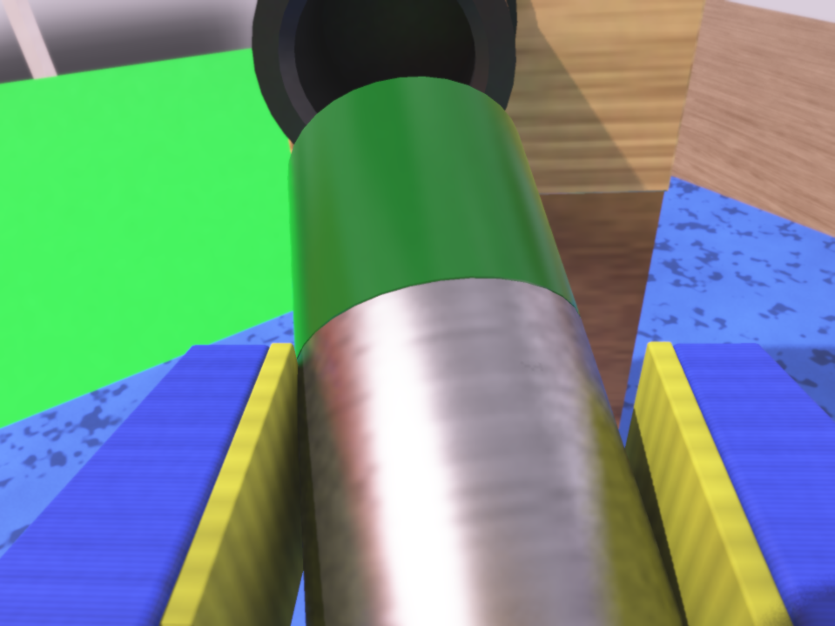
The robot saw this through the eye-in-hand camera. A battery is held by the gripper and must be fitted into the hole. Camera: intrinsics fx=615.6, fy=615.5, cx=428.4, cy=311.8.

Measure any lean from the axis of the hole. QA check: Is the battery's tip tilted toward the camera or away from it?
The tip is tilted 17° toward the camera.
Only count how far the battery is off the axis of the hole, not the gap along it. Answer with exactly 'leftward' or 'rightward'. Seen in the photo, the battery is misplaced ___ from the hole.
rightward
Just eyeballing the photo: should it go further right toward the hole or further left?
It should go further left.
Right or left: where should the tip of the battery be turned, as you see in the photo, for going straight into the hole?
right
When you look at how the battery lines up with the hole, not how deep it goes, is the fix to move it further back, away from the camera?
No
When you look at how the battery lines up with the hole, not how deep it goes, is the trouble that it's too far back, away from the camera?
Yes
